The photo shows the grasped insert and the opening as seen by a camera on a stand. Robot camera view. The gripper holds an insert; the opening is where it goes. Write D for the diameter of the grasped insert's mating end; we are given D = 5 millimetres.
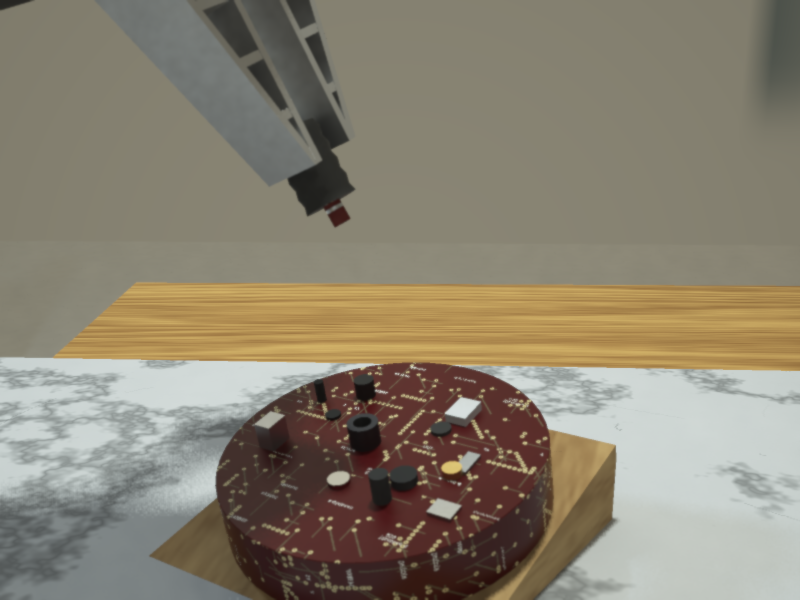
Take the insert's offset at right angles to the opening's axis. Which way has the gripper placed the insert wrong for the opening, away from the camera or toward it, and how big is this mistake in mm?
Away from the camera, 3 mm.
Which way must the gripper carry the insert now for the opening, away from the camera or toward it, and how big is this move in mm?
Toward the camera, 3 mm.
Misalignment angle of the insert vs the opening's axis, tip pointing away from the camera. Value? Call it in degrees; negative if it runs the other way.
-22
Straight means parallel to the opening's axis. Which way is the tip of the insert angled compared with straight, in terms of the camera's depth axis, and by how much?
Toward the camera, 22°
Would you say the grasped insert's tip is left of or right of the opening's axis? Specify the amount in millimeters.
Right, 4 mm
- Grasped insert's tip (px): [342, 223]
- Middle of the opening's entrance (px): [362, 422]
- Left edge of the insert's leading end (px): [334, 227]
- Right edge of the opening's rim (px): [371, 420]
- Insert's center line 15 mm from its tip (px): [314, 173]
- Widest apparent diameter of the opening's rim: 19 px
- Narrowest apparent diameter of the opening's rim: 10 px
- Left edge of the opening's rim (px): [352, 423]
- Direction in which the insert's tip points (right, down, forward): [0.49, 0.87, 0.08]
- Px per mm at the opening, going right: 3.5
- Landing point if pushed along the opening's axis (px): [374, 413]
